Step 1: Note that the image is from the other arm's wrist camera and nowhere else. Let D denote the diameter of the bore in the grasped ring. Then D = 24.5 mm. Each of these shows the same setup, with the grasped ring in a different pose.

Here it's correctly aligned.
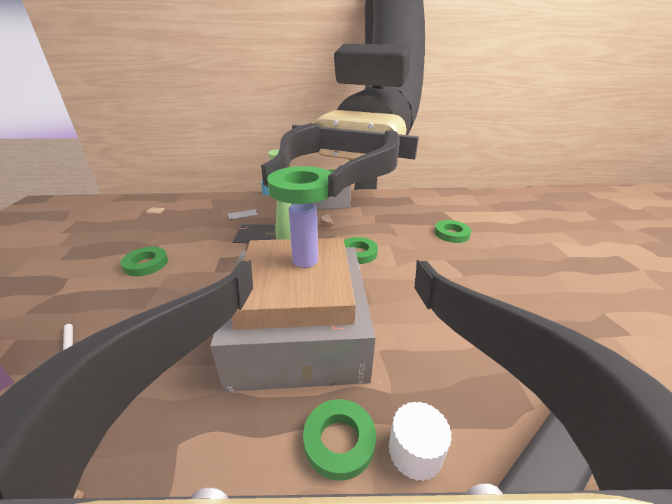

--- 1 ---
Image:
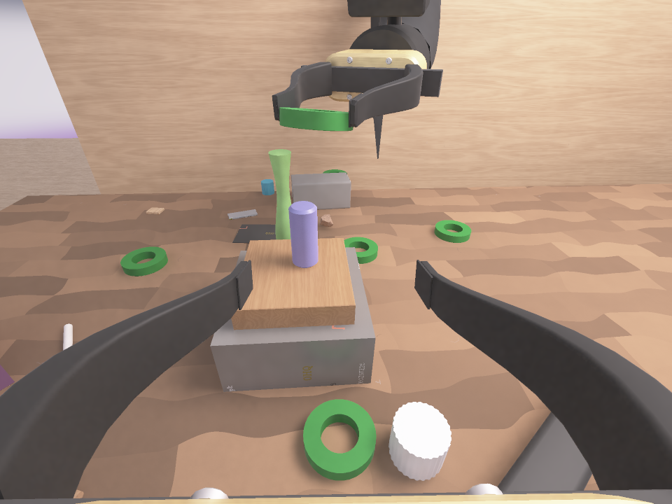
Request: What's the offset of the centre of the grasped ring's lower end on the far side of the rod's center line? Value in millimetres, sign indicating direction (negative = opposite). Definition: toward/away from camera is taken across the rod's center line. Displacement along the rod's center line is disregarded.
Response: -2
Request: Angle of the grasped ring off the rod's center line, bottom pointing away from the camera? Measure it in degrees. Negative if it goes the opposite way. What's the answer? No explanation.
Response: -8
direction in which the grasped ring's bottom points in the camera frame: [-0.07, 0.90, 0.42]

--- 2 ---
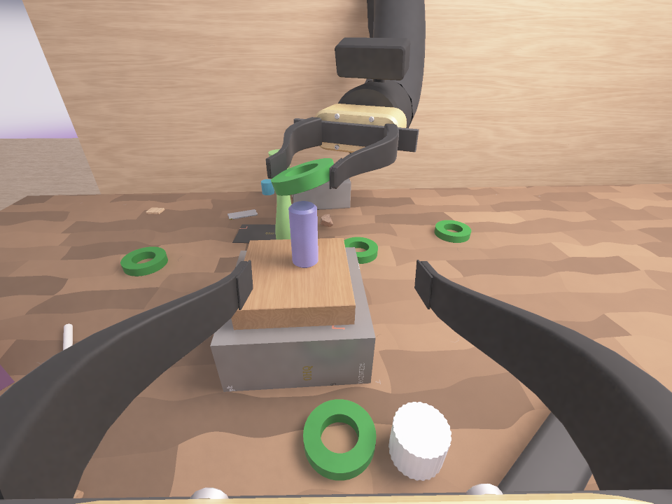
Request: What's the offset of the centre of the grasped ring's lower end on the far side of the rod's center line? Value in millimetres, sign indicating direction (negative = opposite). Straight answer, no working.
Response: 7
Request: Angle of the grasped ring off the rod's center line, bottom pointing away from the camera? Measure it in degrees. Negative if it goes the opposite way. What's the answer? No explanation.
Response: -8
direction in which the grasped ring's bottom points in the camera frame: [0.29, 0.85, 0.44]

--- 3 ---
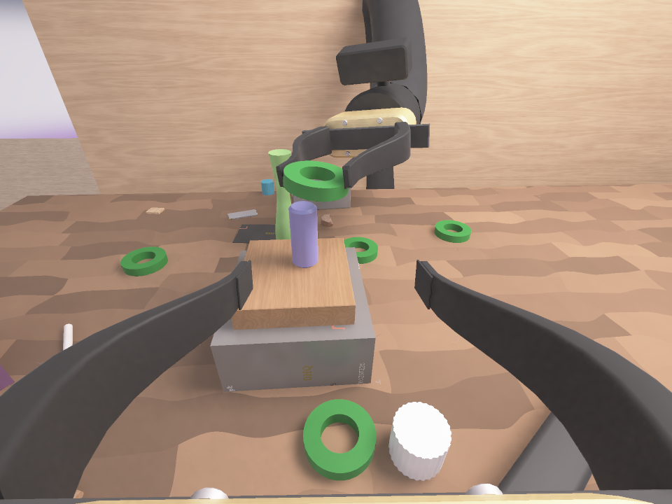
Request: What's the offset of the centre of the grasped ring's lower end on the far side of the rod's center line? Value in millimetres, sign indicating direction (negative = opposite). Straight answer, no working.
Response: 1
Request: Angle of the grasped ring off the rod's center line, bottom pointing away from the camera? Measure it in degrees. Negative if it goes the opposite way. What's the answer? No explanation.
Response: 3
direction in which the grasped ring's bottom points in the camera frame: [-0.14, 0.81, 0.58]

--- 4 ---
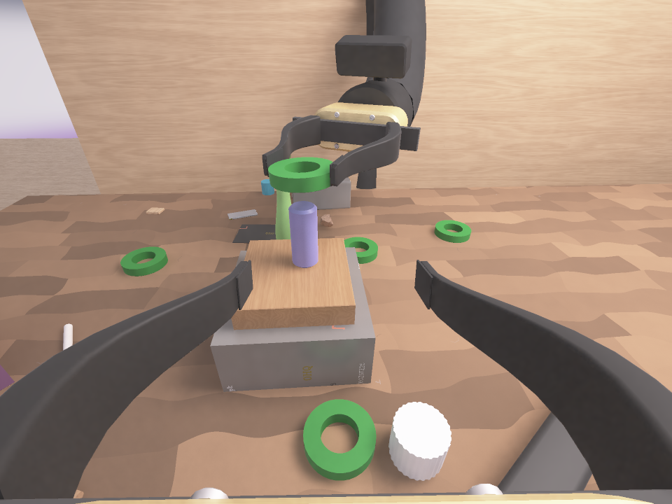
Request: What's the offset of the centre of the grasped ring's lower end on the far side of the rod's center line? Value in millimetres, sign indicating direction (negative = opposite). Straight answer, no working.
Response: 2
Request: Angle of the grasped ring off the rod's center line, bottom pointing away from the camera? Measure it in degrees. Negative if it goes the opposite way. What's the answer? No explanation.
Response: -1
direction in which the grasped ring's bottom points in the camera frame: [0.02, 0.85, 0.53]

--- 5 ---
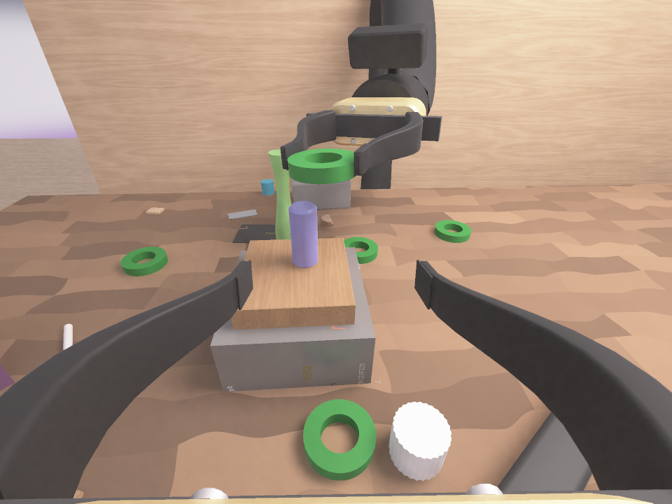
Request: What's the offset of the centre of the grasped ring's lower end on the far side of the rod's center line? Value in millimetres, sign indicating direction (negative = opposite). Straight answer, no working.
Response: -9
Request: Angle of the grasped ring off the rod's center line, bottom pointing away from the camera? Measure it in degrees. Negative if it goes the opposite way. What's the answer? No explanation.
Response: -2
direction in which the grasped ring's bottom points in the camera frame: [0.03, 0.85, 0.52]
